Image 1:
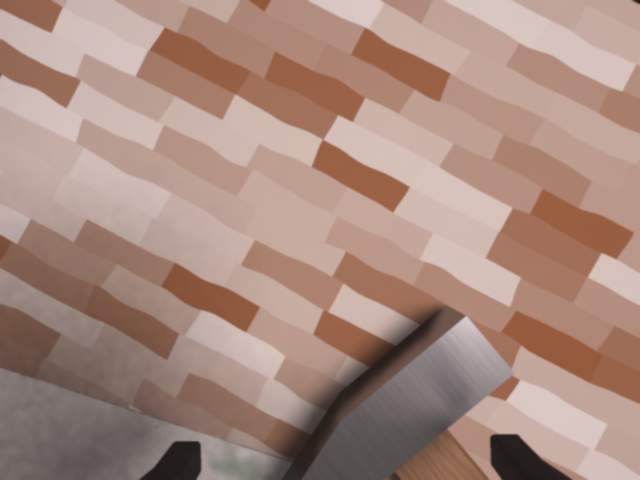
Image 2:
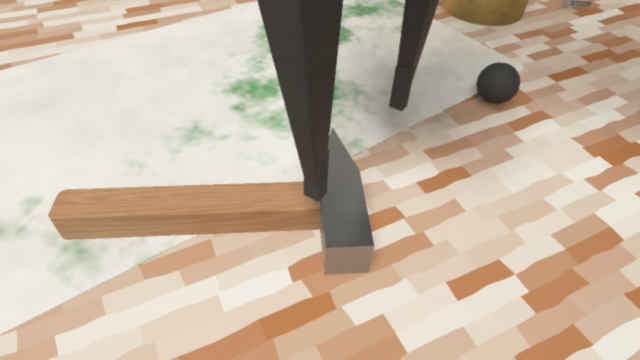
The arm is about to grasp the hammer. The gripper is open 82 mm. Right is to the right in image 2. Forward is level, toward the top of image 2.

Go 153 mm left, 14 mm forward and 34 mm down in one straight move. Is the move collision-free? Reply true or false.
false
